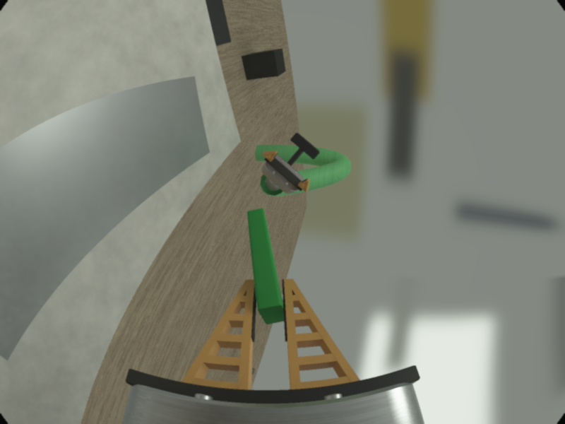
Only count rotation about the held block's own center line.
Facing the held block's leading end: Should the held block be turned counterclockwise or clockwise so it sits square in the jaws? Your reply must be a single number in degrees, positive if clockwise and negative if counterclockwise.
-7
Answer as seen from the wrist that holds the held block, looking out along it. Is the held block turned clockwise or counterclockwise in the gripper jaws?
counterclockwise
